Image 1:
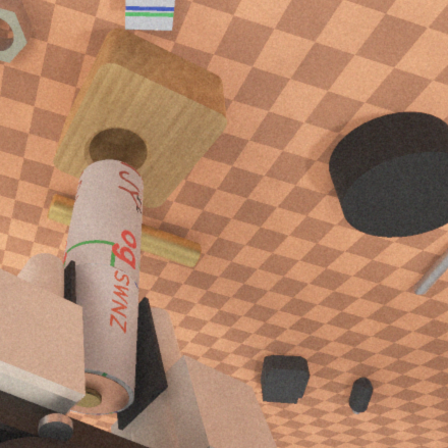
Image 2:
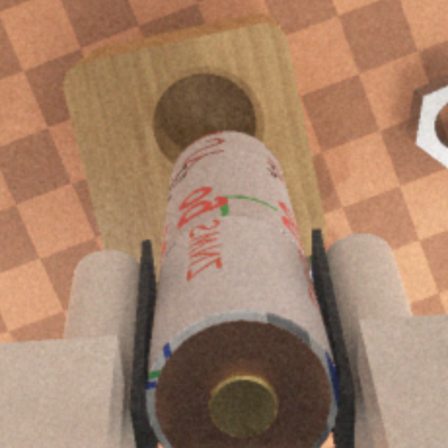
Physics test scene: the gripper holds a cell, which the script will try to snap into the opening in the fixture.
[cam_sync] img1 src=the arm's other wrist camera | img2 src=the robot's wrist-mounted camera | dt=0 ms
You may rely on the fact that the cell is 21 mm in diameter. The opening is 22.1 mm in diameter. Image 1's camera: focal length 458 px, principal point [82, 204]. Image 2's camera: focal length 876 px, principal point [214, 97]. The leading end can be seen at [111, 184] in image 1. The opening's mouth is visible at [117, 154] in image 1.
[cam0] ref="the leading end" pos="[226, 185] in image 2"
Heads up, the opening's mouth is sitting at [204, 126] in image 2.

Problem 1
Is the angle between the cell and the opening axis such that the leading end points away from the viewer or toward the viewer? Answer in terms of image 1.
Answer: away
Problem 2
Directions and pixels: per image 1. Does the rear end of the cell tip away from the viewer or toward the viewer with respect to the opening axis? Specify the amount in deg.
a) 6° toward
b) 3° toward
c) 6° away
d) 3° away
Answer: b
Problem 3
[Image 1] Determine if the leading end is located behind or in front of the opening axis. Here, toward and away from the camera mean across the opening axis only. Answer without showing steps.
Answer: in front
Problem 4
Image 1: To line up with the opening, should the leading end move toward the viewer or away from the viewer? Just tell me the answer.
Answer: away
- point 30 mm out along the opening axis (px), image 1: [108, 212]
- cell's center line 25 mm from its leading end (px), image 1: [104, 241]
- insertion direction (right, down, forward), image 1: [0.15, -0.71, 0.69]
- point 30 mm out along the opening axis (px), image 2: [203, 161]
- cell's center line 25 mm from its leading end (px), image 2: [230, 237]
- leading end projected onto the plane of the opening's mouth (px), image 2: [224, 153]
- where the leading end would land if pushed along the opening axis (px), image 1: [118, 139]
